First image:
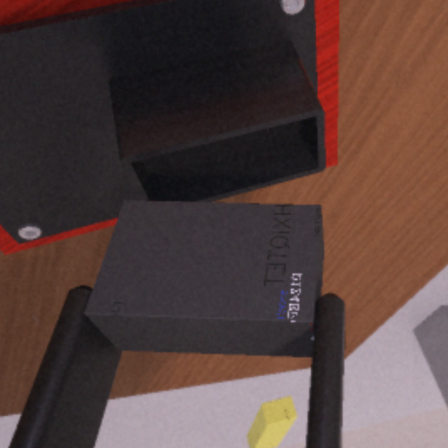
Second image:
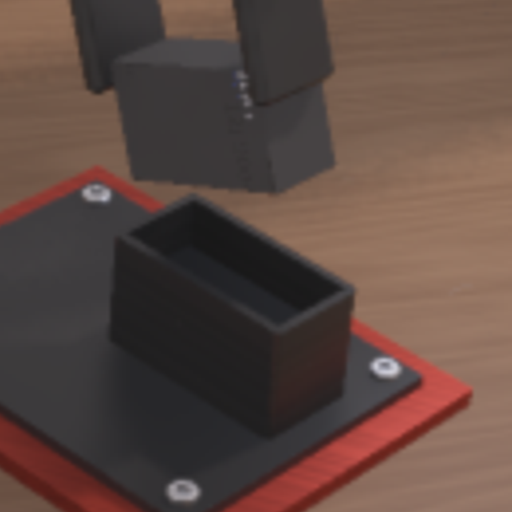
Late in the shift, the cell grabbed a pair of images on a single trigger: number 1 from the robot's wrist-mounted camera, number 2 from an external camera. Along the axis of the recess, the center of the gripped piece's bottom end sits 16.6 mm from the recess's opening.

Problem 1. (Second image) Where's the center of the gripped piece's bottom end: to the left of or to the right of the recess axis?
Left
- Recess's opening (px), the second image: (235, 260)
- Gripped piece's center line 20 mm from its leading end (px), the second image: (214, 71)
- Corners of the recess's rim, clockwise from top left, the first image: (130, 162), (316, 115), (318, 168), (155, 212)
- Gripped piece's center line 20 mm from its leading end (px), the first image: (211, 319)
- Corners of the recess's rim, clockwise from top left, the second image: (125, 233), (194, 198), (345, 288), (278, 326)
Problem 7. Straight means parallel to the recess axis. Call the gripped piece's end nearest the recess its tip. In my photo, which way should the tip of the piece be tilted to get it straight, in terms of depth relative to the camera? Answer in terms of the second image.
Away from the camera
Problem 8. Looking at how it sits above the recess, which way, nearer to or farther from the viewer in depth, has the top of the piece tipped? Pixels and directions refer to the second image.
Away from the viewer
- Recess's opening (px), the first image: (233, 165)
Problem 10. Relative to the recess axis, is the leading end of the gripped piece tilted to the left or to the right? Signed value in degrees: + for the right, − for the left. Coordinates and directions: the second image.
15
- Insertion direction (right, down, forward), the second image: [-0.13, 0.88, 0.46]
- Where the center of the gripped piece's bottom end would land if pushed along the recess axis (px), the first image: (213, 164)
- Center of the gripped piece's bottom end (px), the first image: (229, 225)
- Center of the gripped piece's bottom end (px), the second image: (233, 173)
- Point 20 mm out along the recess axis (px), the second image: (243, 171)
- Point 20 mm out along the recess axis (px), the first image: (255, 238)
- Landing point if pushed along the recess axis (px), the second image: (226, 247)
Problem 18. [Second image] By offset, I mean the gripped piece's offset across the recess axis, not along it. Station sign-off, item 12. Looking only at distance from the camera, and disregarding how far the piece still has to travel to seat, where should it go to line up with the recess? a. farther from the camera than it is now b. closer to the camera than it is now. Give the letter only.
b
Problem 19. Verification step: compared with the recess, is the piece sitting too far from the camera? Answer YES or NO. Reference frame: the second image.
YES
